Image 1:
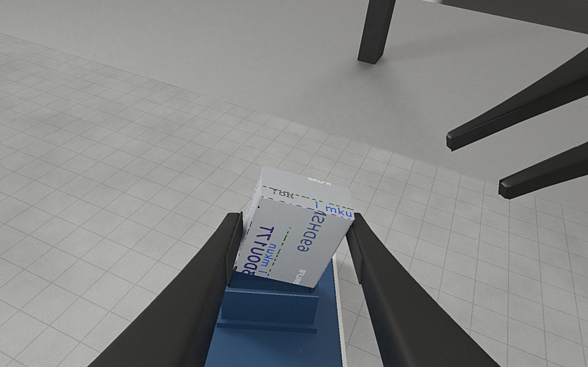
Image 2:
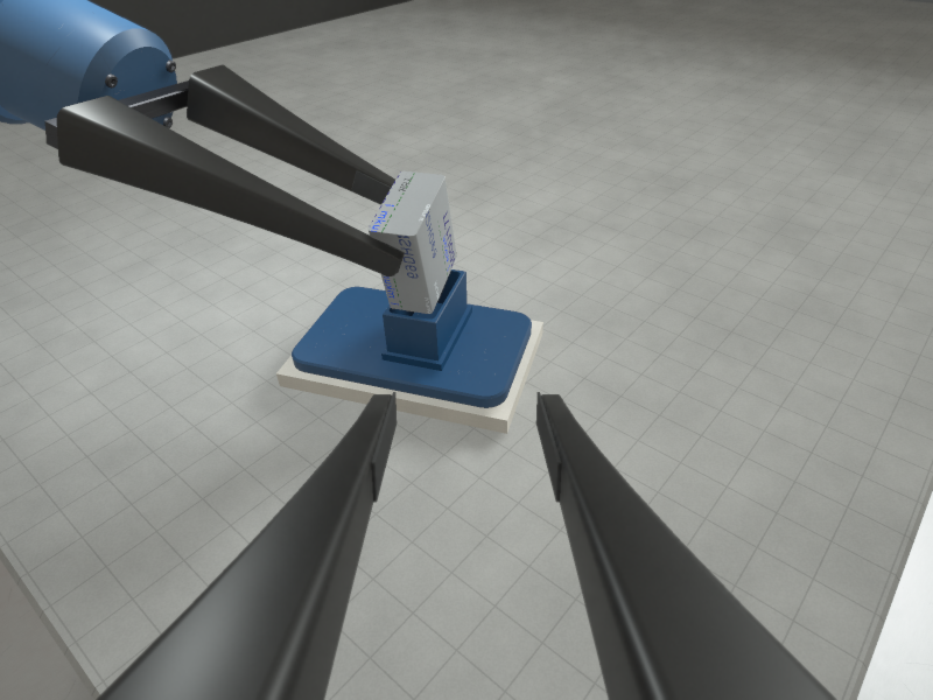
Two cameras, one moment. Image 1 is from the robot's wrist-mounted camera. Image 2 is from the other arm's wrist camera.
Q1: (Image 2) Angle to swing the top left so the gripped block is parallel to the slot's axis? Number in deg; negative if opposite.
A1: -5.5

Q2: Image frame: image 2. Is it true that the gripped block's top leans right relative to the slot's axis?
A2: No
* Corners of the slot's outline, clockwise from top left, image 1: (231, 251), (313, 257), (315, 293), (225, 287)
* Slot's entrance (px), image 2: (426, 291)

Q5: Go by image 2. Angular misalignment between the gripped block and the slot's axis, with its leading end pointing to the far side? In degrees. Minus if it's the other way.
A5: 11.5

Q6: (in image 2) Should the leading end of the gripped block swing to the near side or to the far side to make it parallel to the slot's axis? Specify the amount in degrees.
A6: 11.5° to the near side
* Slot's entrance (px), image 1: (271, 271)

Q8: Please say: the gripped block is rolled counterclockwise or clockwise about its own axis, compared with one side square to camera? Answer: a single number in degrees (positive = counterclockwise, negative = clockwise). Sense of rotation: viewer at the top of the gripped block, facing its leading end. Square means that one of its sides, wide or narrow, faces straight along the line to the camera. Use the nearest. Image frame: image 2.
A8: -27.5
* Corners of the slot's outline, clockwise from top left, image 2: (419, 265), (461, 272), (433, 320), (387, 312)
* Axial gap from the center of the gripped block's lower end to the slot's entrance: 6.5 mm

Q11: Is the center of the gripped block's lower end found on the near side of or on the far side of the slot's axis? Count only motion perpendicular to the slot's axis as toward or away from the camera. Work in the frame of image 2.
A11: Near side

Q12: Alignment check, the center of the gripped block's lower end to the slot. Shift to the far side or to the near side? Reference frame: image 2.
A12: Far side
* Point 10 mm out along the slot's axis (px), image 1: (273, 256)
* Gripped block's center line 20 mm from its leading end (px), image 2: (416, 245)
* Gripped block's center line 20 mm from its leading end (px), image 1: (289, 231)
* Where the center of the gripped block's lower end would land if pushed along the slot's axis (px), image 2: (425, 292)
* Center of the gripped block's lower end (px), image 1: (275, 262)
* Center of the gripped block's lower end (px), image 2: (424, 280)
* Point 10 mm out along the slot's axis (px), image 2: (424, 272)
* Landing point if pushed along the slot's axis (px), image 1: (274, 272)

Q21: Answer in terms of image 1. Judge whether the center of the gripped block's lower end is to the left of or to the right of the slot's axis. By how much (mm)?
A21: 1.1 mm right

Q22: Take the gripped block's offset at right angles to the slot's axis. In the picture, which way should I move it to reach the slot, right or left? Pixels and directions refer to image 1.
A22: left

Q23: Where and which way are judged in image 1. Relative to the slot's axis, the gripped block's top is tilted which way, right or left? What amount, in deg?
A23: 12.8° right

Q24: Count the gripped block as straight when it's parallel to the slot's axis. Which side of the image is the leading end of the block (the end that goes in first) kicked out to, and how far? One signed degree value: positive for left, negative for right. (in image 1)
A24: 12.8°
